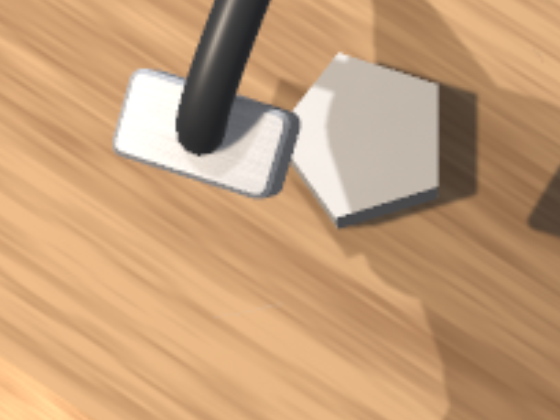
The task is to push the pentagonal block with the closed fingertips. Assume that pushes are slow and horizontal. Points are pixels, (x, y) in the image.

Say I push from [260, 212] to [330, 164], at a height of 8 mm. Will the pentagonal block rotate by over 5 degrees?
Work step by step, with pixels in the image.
In the image, it goes mostly right.
The center of mass is at [365, 141].
The push's line passes through the center of mass.
Pushing right, through the center of mass, slides it with almost no turn.
Answer: No.
